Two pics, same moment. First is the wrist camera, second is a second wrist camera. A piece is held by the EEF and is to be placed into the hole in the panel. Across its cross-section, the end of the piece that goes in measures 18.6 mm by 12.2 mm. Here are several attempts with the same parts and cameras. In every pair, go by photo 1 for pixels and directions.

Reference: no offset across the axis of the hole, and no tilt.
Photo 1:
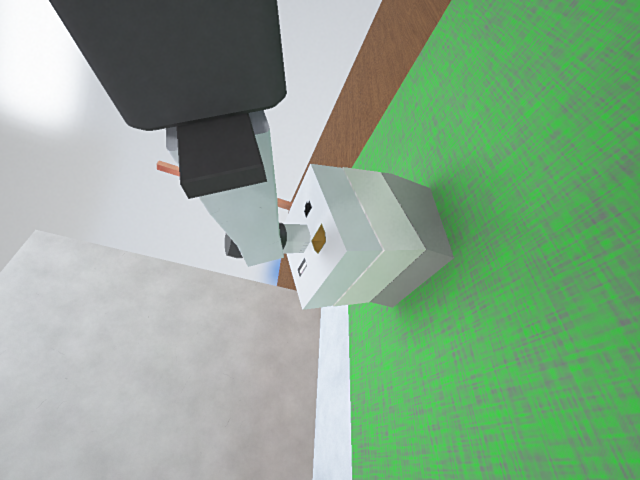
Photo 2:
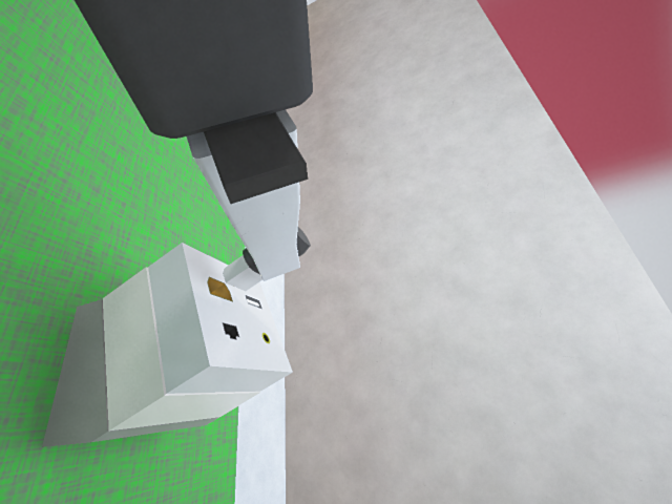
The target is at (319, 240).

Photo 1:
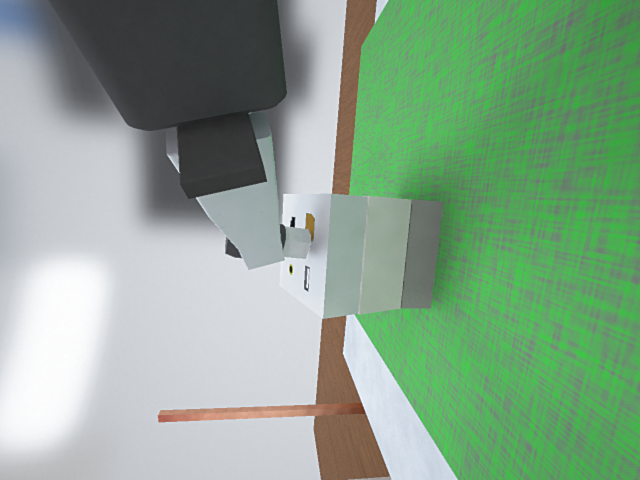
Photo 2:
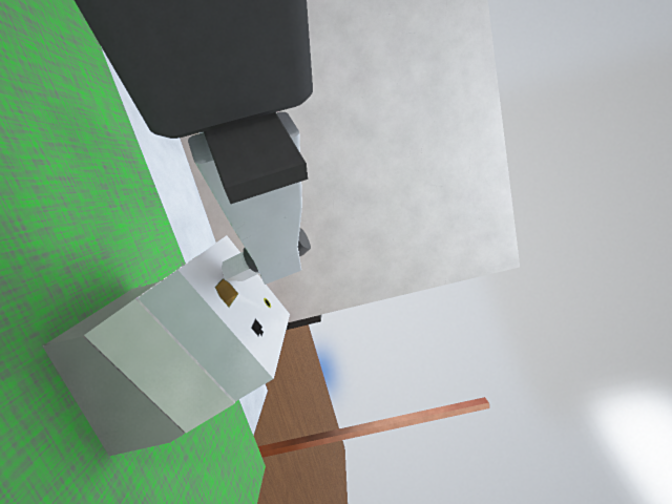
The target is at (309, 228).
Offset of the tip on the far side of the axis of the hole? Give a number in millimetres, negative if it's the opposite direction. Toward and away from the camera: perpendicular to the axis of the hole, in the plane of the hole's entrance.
-6
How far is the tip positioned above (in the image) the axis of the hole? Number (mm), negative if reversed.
-12
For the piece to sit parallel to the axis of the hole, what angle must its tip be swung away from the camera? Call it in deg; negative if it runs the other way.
7
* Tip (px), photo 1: (306, 245)

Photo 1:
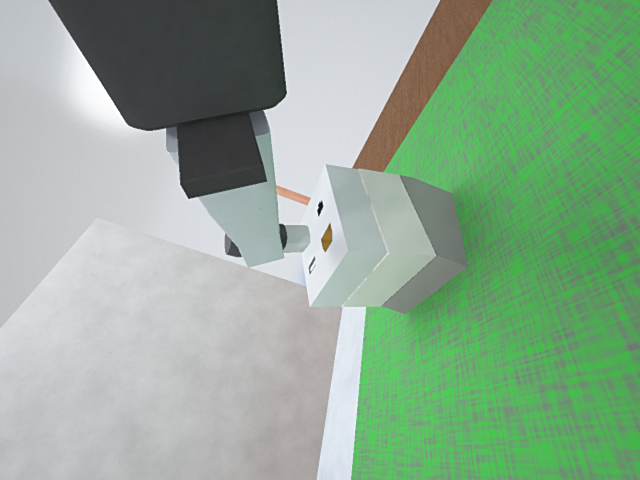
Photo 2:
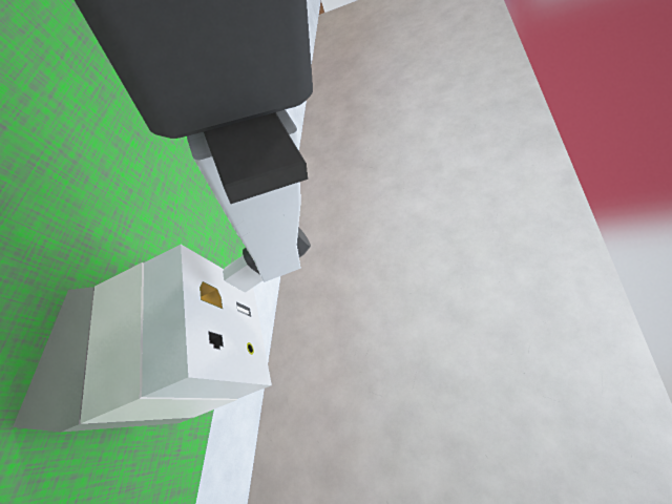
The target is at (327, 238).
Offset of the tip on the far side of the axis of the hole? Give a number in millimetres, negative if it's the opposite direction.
-2
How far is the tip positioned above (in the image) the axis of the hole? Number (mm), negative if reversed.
-2
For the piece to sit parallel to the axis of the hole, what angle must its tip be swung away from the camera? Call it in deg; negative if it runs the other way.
-8
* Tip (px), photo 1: (304, 240)

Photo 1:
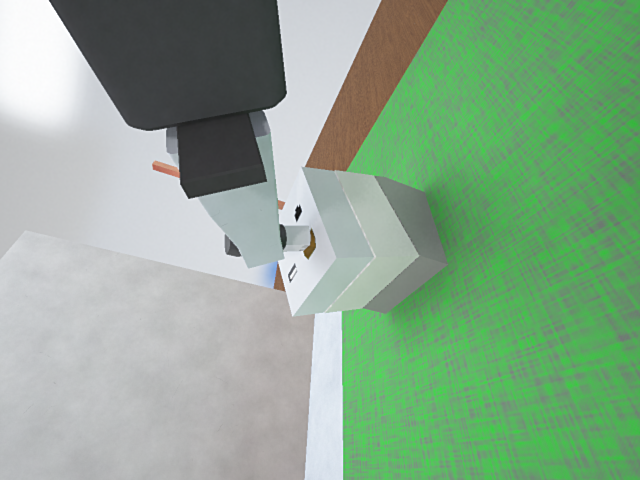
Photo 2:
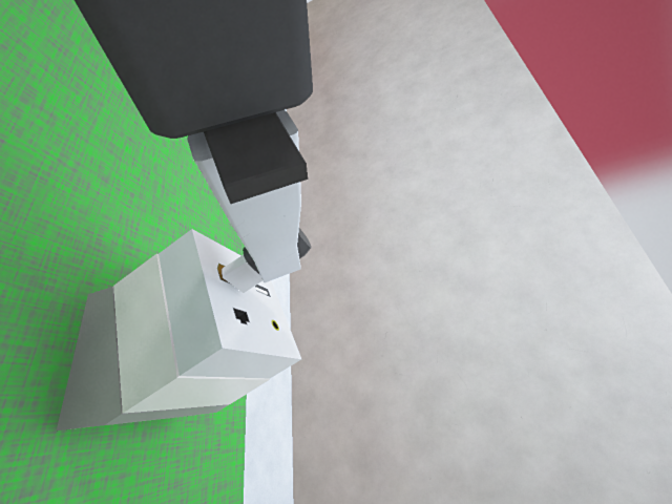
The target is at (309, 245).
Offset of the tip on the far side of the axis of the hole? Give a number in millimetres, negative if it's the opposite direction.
2
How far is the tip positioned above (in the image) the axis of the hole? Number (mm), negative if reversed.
4
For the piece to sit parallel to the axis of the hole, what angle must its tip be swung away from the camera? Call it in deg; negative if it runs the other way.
2
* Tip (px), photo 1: (305, 239)
